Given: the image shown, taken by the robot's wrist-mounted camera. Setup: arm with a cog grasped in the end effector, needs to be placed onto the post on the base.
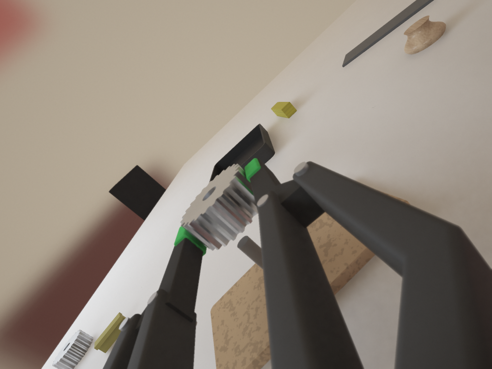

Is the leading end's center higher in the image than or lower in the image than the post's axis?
higher
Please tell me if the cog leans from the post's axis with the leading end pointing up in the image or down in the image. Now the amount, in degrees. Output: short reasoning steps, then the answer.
Leading end at [235, 217]
10 mm back along its center line: [221, 204]
If it were straight, that would be at [221, 204]
The difference has a component of 0.0 px up in the image
At about 2.03 px/mm, that's 0.0 / 2.03 = 0.0 mm
Its back end leans asin(0.0 / 10) = 0° that way
Final answer: 0 degrees
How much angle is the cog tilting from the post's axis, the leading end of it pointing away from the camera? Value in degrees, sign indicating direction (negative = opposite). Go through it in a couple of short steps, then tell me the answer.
Leading end at [235, 217]
10 mm back along its center line: [221, 204]
If it were straight, that would be at [221, 204]
The difference has a component of 0.0 px towards the camera
At about 0.55 px/mm, that's 0.0 / 0.55 = 0.0 mm
Its back end leans asin(0.0 / 10) = 0° that way
Final answer: 0
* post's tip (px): [242, 241]
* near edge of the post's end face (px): [244, 243]
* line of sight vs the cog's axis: 70 degrees
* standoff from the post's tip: 11.9 mm
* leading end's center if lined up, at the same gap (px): [226, 227]
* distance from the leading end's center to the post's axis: 6.6 mm
